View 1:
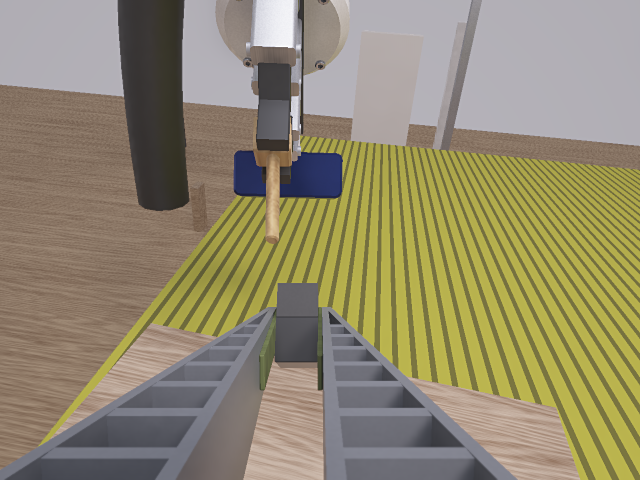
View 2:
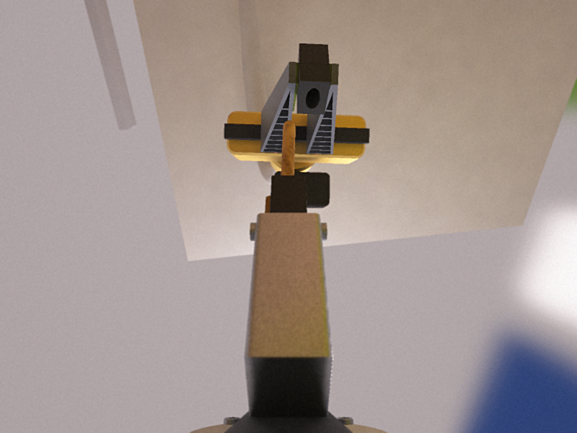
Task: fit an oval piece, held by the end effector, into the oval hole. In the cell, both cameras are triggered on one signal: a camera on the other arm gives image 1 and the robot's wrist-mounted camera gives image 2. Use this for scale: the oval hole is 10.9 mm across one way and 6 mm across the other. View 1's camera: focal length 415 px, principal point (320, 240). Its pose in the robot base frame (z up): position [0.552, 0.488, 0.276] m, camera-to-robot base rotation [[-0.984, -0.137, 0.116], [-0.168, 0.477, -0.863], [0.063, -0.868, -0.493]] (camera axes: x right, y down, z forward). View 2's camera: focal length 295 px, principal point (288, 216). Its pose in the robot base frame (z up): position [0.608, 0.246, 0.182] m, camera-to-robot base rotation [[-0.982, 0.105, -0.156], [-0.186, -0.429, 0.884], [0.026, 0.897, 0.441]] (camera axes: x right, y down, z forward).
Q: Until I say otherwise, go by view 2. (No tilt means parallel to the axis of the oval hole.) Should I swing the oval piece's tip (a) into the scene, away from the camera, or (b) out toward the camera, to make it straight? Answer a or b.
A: a
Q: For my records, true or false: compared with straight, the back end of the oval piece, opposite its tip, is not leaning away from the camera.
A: False
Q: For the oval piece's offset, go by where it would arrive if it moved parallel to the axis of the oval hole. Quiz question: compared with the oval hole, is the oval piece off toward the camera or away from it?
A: Toward it
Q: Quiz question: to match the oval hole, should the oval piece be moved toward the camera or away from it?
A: Away from it
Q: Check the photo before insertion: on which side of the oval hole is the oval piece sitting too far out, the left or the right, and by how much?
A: The left, 9.8 mm
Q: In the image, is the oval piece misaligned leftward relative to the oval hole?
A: Yes
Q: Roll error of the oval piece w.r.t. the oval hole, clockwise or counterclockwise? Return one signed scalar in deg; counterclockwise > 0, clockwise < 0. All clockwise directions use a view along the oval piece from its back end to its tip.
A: 2
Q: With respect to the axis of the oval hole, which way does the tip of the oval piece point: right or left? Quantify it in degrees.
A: right, 2°
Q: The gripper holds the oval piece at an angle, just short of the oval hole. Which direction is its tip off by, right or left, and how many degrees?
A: Right, 2 degrees
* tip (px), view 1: (272, 240)
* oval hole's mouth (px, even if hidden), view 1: (299, 290)
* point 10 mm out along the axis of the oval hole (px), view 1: (299, 262)
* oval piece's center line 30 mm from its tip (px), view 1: (273, 163)
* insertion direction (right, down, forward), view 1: [0.00, 0.92, -0.38]
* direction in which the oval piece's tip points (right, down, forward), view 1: [0.02, 0.96, -0.27]
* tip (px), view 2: (289, 127)
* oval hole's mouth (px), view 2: (312, 98)
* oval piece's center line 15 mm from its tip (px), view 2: (288, 160)
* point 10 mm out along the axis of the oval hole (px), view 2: (313, 116)
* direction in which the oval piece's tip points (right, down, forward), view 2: [0.03, -0.95, 0.32]
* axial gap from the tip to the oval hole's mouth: 19.1 mm
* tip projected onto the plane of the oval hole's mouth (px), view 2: (289, 92)
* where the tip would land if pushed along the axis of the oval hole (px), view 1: (269, 292)
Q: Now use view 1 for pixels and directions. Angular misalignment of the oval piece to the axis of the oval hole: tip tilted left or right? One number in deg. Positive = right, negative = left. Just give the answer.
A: 2
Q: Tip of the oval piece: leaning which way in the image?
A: Right
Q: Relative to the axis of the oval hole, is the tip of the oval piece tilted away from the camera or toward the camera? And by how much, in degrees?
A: away, 7°
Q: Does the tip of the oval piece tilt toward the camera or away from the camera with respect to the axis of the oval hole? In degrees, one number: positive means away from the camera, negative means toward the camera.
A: 7
